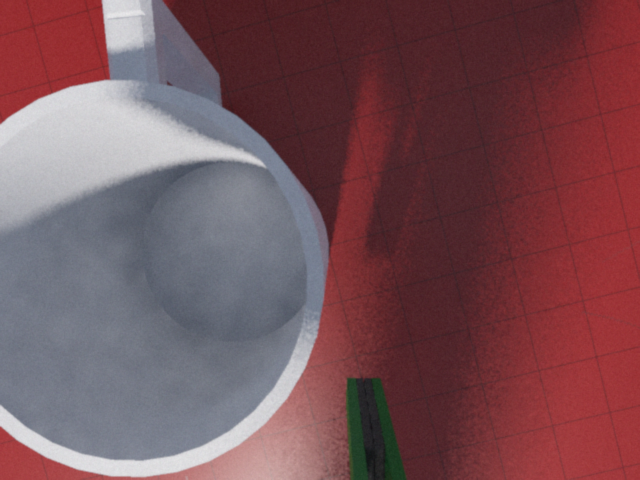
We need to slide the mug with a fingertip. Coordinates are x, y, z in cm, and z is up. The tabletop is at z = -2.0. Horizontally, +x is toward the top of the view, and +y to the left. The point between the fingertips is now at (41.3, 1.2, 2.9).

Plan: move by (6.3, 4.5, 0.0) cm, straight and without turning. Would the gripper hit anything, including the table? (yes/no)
yes

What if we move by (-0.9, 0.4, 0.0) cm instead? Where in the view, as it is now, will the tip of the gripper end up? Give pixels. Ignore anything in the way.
(350, 419)
